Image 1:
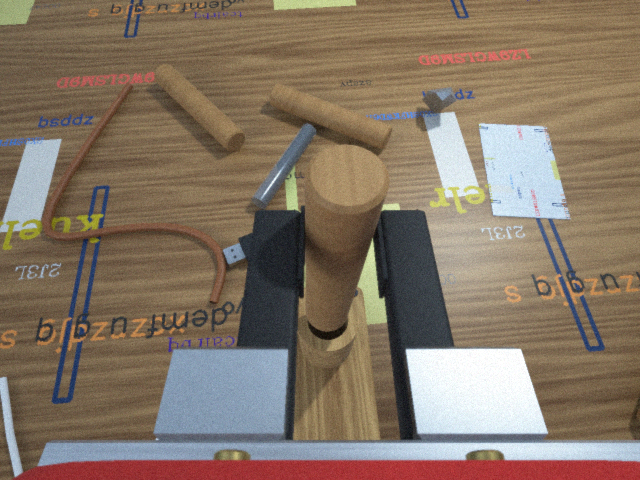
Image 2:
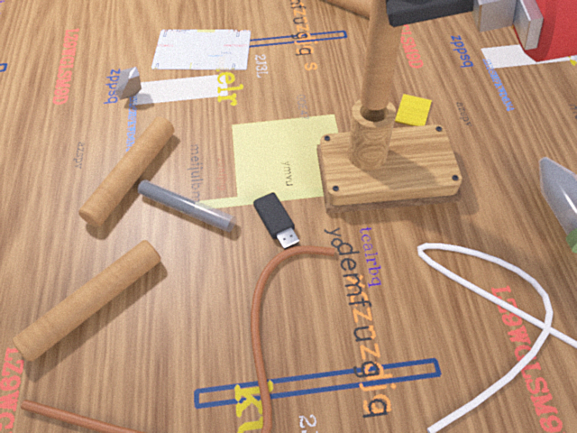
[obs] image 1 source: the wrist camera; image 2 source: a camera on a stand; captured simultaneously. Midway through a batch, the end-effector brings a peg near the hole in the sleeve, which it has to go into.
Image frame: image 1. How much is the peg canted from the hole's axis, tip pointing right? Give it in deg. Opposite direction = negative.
-2
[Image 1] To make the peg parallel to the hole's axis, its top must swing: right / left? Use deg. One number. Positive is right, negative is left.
-2
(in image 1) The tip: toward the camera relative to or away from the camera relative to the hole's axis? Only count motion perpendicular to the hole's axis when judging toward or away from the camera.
away
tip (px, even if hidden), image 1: (326, 310)
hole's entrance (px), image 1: (327, 319)
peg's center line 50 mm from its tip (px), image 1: (333, 265)
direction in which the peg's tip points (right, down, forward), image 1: [-0.03, 0.46, 0.89]
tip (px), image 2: (374, 101)
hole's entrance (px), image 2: (374, 111)
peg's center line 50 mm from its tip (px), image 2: (384, 35)
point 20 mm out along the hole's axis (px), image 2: (377, 88)
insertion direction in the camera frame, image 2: [0.02, 0.54, 0.84]
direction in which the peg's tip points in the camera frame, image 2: [0.02, 0.57, 0.82]
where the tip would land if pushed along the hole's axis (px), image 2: (372, 112)
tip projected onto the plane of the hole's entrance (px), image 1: (326, 317)
